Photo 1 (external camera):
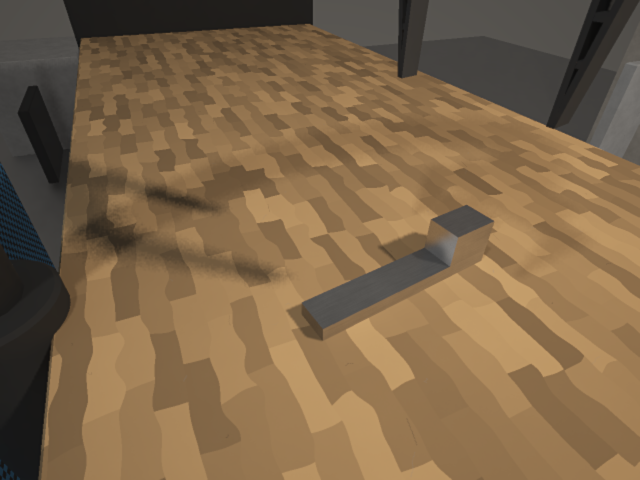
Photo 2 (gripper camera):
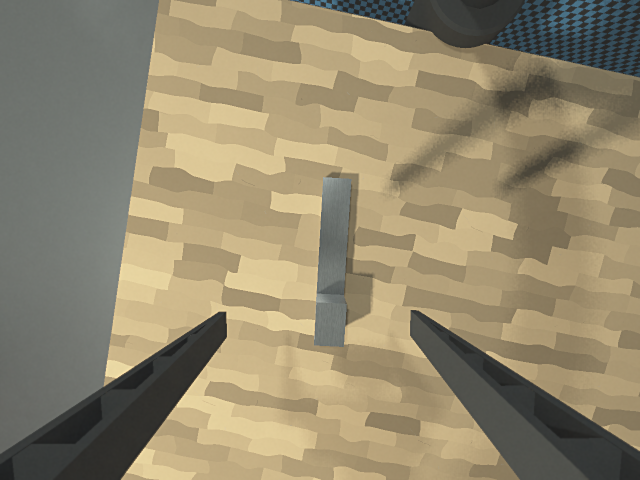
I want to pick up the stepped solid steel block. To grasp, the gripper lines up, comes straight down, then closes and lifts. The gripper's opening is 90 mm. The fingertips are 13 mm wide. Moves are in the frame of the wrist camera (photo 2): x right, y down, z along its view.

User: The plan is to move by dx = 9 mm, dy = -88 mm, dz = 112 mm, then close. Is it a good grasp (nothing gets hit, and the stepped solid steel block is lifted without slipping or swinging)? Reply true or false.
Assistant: false
